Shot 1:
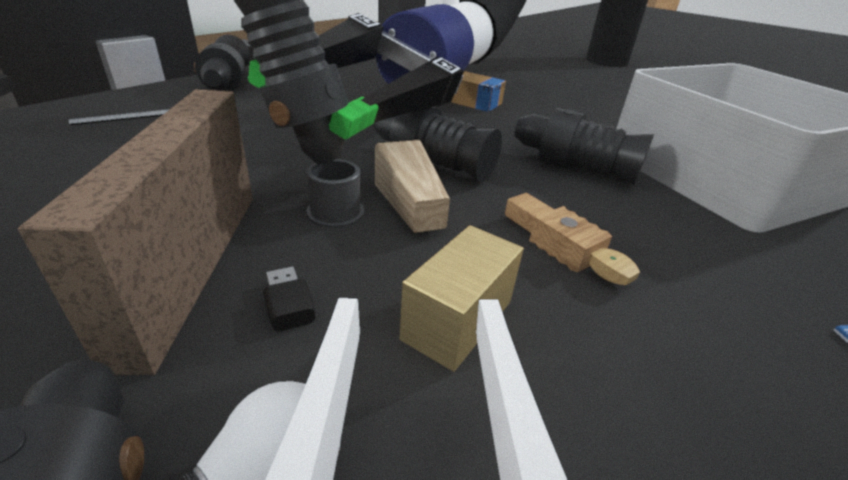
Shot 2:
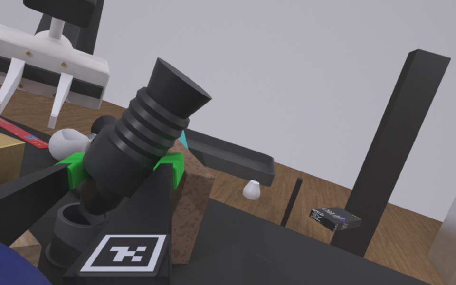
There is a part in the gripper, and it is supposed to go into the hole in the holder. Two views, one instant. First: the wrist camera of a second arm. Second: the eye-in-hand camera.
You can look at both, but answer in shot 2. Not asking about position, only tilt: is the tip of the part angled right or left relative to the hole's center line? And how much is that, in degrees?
20 deg left

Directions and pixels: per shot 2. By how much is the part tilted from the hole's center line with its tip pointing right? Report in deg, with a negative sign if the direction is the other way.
-20

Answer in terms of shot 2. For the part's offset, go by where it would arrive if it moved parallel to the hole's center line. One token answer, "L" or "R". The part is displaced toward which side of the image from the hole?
R

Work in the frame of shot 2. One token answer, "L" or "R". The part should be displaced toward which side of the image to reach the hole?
L
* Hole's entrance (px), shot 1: (333, 170)
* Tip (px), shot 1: (328, 158)
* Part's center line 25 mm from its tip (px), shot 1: (311, 112)
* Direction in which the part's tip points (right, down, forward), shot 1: [0.26, 0.86, 0.45]
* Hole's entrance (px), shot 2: (85, 214)
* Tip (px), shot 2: (91, 206)
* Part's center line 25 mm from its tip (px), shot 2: (116, 172)
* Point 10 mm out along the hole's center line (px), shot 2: (88, 198)
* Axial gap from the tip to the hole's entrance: 0.0058 m
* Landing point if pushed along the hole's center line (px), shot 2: (89, 215)
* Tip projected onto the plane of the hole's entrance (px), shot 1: (329, 168)
